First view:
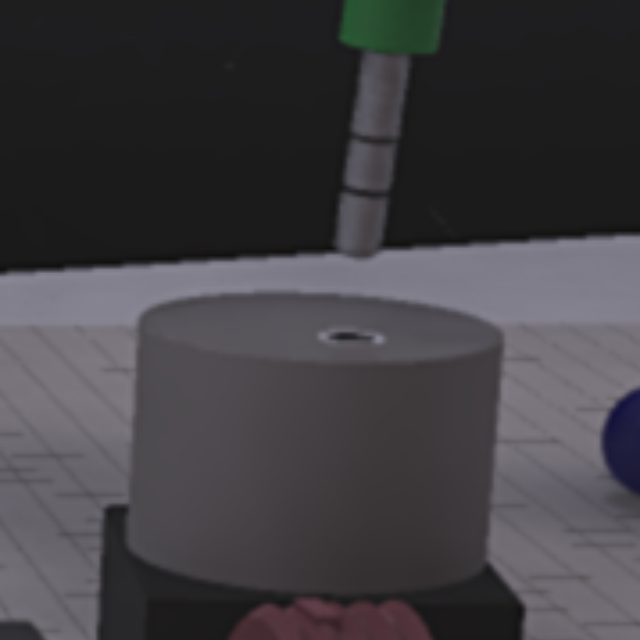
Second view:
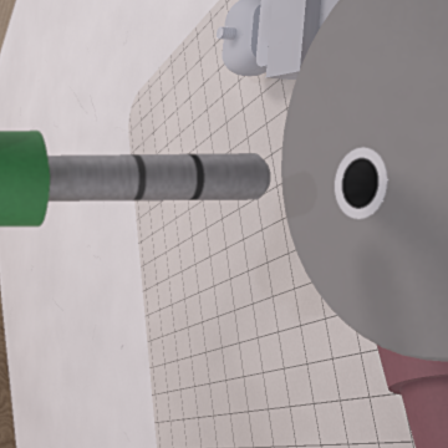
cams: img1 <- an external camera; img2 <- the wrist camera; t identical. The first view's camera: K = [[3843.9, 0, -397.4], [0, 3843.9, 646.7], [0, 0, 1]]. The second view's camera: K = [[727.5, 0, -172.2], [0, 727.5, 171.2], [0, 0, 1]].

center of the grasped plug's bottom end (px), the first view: (356, 254)
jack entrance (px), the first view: (351, 337)
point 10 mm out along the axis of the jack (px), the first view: (355, 268)
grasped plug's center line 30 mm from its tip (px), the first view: (388, 44)
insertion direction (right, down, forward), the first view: [-0.01, 0.96, 0.27]
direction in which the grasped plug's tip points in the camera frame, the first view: [-0.08, 0.94, 0.34]
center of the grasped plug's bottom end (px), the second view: (261, 176)
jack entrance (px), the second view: (359, 183)
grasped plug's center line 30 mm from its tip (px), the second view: (37, 178)
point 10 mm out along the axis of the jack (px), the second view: (284, 177)
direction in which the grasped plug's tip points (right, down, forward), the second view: [1.00, -0.01, -0.05]
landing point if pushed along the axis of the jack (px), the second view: (351, 183)
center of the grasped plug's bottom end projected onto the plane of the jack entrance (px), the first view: (350, 339)

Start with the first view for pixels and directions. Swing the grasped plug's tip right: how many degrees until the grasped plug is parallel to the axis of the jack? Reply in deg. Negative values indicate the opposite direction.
5

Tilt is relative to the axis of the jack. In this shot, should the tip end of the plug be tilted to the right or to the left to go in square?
It should be tilted to the right.

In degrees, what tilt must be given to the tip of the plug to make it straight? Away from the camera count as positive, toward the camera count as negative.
-3°

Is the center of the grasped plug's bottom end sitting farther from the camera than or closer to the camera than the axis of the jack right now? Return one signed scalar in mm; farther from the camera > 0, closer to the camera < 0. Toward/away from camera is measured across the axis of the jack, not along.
-1.6

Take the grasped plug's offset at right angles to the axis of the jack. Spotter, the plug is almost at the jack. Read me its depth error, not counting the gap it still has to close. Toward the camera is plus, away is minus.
+1.6 mm

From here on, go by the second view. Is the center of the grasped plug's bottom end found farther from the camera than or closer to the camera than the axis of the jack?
farther
